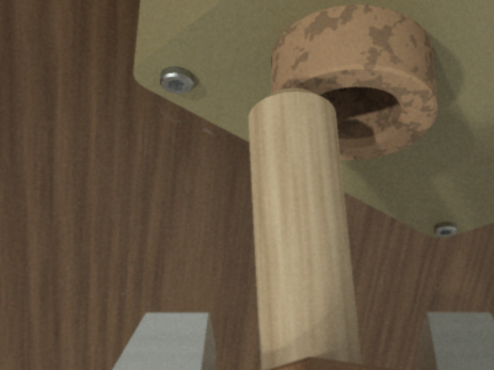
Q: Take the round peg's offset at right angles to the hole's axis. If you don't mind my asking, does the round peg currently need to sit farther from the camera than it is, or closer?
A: farther

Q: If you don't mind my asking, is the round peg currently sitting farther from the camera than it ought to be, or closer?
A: closer

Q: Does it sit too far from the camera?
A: No.

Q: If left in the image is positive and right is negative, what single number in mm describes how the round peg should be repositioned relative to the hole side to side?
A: -8 mm

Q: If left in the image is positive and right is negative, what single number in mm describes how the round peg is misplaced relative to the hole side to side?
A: +8 mm

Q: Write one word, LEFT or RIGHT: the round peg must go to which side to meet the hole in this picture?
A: RIGHT

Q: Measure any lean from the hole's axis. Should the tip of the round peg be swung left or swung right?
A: It should be swung right.

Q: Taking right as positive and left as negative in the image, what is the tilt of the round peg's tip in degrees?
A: -3.7°
